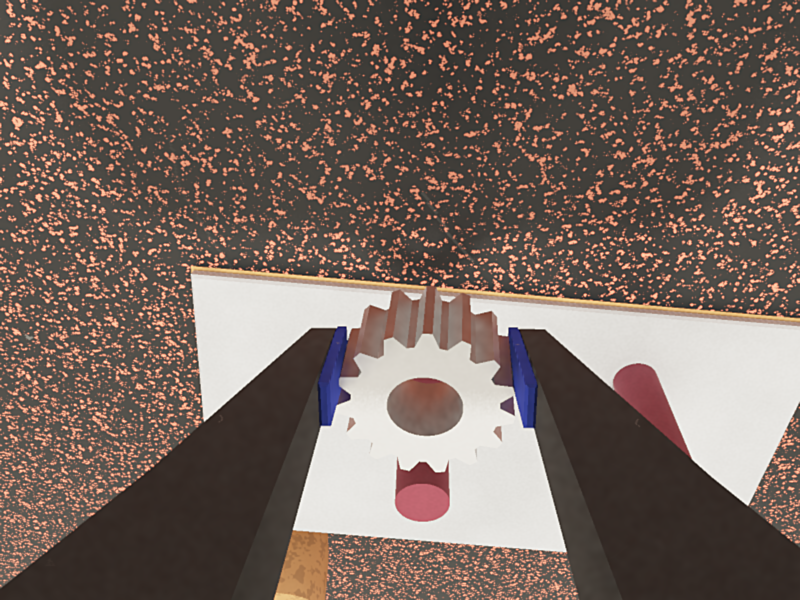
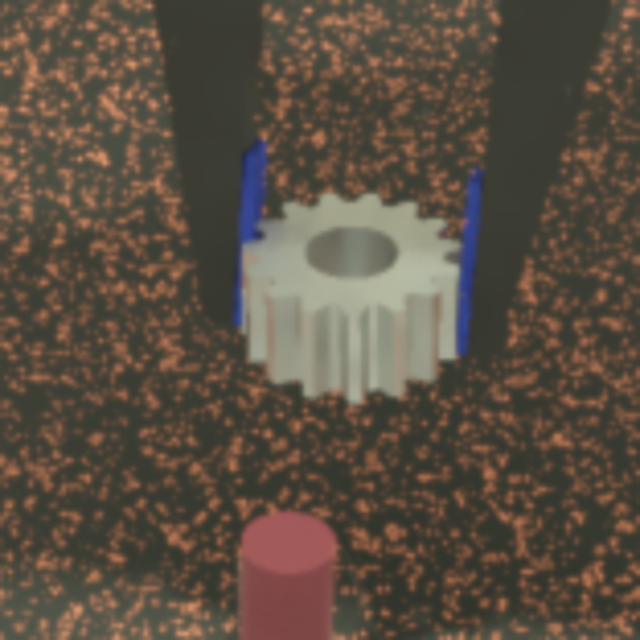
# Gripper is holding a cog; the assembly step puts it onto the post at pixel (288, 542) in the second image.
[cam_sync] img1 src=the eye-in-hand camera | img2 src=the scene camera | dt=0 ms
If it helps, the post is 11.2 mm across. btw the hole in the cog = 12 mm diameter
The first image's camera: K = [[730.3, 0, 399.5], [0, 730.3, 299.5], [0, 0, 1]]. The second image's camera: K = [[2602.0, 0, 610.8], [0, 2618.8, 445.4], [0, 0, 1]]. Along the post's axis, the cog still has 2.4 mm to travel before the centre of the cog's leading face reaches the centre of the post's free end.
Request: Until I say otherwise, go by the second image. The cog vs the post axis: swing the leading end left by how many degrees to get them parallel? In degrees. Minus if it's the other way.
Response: 2
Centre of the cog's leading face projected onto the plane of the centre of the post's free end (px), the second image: (352, 351)
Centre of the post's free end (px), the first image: (422, 503)
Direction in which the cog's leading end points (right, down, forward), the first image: [0.08, -0.54, 0.84]
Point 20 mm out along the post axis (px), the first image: (421, 590)
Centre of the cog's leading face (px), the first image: (428, 356)
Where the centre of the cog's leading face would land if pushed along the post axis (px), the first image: (428, 347)
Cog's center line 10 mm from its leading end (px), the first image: (425, 394)
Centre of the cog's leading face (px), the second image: (352, 337)

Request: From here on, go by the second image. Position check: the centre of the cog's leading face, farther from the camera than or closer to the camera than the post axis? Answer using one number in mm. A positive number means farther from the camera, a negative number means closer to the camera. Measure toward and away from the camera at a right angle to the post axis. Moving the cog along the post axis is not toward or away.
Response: 38.3

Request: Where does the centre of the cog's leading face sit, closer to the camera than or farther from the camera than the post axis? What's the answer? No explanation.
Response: Farther
